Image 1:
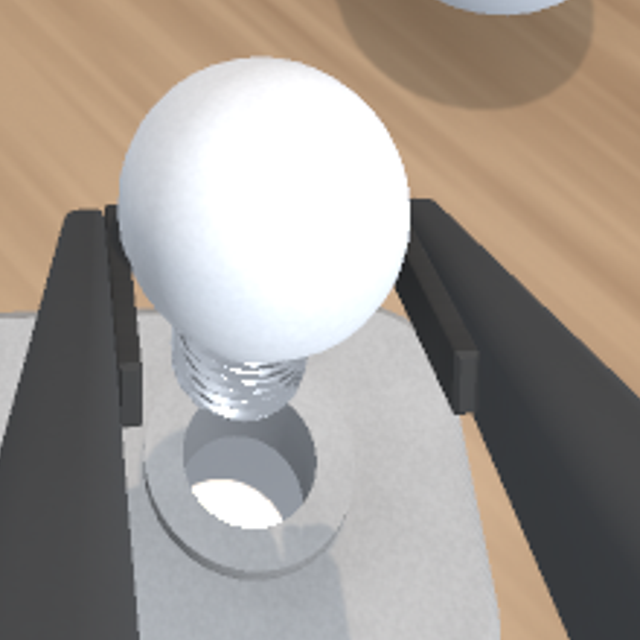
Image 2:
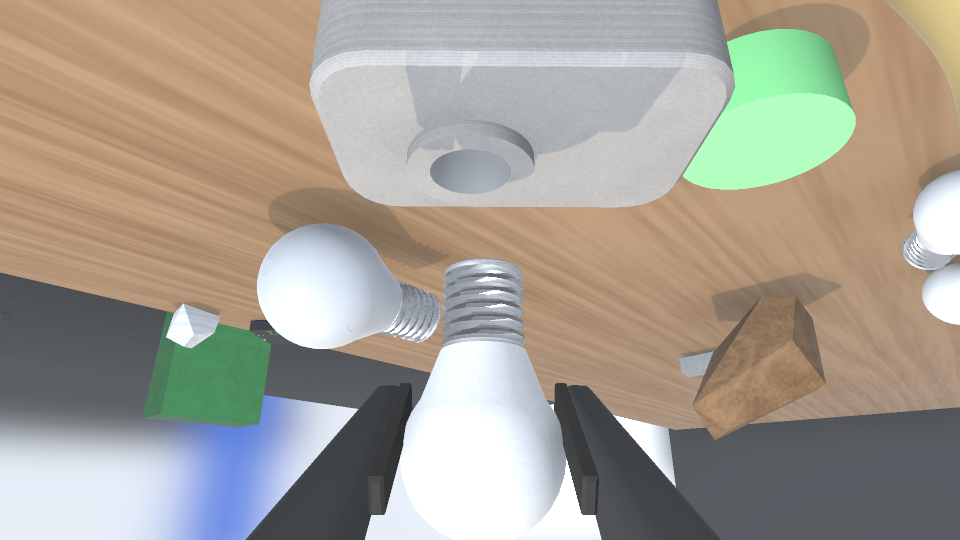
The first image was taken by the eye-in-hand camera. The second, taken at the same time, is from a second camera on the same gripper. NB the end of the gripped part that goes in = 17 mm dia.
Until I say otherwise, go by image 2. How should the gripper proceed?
Move the gripped part 2.8 mm to the left and 3.9 mm toward the viewer. Then guide it straight in.
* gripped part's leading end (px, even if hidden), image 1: (237, 355)
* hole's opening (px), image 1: (249, 455)
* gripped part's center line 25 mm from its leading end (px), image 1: (254, 256)
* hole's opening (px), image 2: (470, 173)
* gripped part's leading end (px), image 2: (483, 272)
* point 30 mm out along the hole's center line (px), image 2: (469, 303)
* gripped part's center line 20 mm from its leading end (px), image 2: (483, 367)
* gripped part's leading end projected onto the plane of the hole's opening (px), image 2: (483, 182)
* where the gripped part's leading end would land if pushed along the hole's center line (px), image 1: (226, 425)
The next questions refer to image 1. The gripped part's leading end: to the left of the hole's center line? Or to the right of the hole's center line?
left
